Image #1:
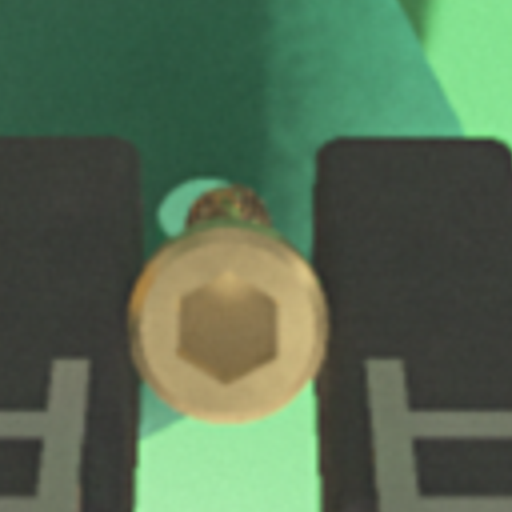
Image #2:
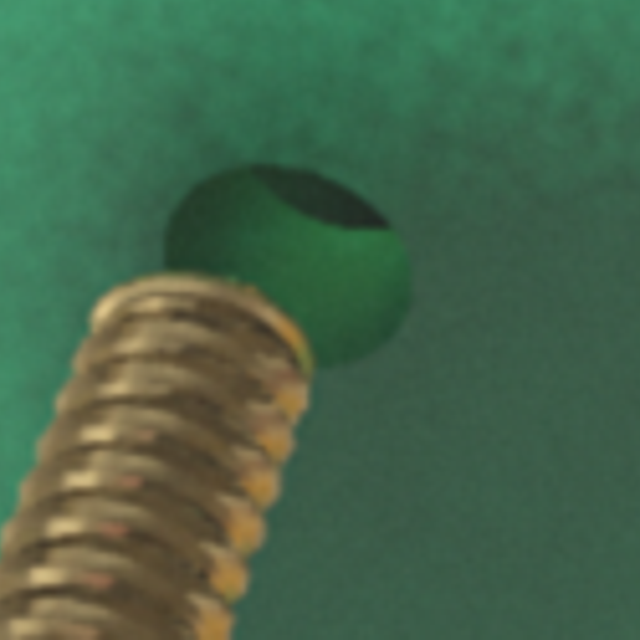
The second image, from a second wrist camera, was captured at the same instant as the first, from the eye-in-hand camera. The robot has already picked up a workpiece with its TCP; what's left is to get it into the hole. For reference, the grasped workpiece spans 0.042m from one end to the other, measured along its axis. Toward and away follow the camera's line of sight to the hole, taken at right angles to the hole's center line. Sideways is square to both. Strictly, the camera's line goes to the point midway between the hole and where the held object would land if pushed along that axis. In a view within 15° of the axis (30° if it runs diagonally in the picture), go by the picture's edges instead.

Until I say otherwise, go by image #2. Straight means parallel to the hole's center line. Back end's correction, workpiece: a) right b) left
b
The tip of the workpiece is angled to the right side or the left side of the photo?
It is angled to the left side.
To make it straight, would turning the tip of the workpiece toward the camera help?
No
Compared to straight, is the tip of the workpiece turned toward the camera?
Yes
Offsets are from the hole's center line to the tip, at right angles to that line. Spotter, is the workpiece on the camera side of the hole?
No
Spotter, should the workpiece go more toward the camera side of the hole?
Yes
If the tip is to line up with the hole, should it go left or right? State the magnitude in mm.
Right, 1.1 mm
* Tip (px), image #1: [227, 227]
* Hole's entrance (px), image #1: [206, 227]
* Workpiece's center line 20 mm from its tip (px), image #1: [227, 266]
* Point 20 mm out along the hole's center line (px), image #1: [212, 327]
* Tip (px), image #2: [208, 337]
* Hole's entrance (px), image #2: [287, 268]
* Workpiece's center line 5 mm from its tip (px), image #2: [143, 511]
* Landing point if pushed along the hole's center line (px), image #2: [236, 279]
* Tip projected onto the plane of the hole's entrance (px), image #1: [226, 218]
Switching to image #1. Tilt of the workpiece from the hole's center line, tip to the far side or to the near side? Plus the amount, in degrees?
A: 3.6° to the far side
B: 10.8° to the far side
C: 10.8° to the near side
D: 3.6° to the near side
B
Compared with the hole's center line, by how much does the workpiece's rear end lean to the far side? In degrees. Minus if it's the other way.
-10.8
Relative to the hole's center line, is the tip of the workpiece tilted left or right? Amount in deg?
Right, 0.8°
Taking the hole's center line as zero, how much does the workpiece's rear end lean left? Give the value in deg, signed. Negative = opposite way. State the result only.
0.8
